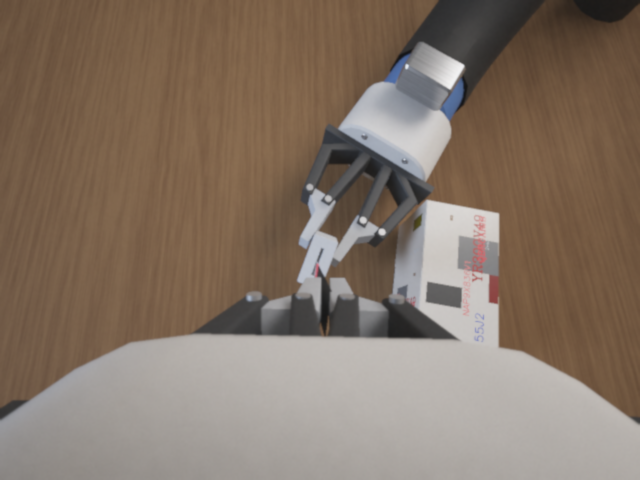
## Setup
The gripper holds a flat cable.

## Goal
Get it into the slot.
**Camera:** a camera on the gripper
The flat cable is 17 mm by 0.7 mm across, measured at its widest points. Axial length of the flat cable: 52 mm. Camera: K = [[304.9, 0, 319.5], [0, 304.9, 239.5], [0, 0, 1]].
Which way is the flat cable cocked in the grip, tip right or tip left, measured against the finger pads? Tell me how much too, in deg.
left, 8 degrees
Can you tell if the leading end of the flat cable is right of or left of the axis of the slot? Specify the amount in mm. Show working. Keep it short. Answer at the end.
Tip at (314, 277), slot at (317, 262)
Gap along the axis ≈ 29.2 mm
Pushed straight in, it lands at (316, 267)
Its miss has a component of 1.2 px left
Scale that way ≈ 1.62 px/mm
Offset = 1.2 / 1.62 = 0.7 mm
Answer: left, 0.7 mm
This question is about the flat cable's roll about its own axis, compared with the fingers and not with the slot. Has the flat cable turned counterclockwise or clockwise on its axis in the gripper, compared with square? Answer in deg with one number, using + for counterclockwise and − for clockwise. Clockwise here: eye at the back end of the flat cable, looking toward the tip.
-7
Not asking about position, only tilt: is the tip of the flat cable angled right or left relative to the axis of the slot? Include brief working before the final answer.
Tip at (314, 277)
50 mm back along its center line: (327, 312)
If it were straight, that would be at (309, 308)
The difference has a component of 18.0 px right
At about 2.78 px/mm, that's 18.0 / 2.78 = 6.5 mm
Its back end leans asin(6.5 / 50) = 7° that way, so its tip points left
Answer: left
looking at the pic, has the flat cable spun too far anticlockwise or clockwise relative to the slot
anticlockwise
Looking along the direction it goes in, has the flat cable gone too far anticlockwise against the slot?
Yes
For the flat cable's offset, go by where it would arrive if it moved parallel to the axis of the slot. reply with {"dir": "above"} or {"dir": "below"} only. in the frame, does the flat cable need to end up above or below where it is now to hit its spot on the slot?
{"dir": "above"}
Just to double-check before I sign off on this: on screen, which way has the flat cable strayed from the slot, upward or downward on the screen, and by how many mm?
Downward, 3.2 mm
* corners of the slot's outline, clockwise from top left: (321, 248), (324, 249), (313, 276), (311, 275)
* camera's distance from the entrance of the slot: 18.9 cm
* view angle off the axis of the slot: 10 degrees
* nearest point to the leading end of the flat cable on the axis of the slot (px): (316, 271)
